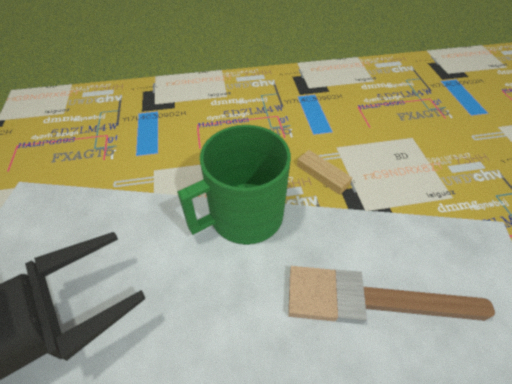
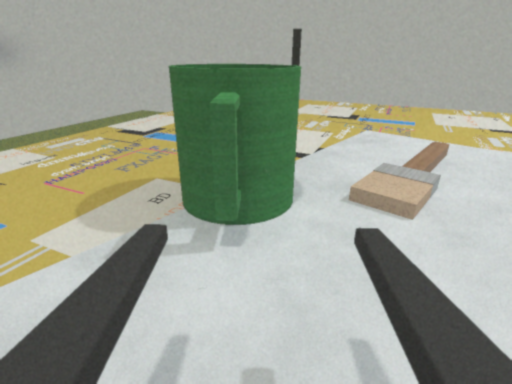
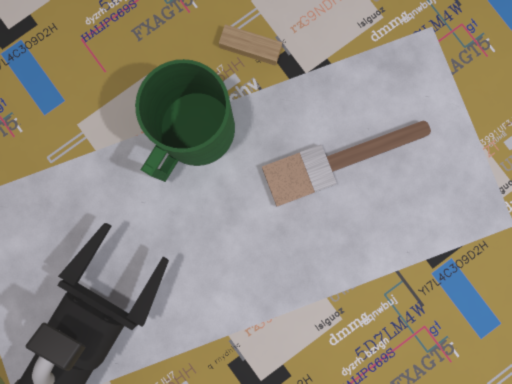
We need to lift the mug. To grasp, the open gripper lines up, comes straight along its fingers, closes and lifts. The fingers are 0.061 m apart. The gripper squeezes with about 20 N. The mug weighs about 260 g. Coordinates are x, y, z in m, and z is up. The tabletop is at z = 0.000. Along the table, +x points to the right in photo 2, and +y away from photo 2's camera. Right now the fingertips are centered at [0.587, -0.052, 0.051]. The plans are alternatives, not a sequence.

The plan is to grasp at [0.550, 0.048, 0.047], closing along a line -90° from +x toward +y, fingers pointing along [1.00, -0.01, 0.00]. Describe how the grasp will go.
A finger hits the mug on the way in.

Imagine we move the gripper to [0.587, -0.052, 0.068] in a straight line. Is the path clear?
Yes

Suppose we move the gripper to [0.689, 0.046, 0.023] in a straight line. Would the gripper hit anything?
Yes

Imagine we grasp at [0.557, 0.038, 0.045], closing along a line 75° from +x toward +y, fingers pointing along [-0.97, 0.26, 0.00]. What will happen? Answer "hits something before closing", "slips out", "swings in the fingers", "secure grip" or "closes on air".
hits something before closing

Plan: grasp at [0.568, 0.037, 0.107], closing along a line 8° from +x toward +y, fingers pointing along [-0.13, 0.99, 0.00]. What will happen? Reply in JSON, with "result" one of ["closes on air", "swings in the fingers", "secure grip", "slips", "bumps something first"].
{"result": "closes on air"}
